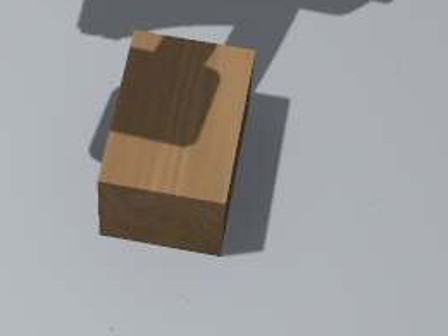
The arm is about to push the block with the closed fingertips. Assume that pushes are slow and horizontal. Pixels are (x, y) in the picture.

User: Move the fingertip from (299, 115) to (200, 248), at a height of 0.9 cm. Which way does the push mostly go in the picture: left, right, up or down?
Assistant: down

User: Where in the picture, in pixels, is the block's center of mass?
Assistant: (176, 143)

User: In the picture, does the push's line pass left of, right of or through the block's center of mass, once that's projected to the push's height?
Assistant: Right of it

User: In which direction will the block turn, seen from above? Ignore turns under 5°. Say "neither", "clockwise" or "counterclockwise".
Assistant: clockwise
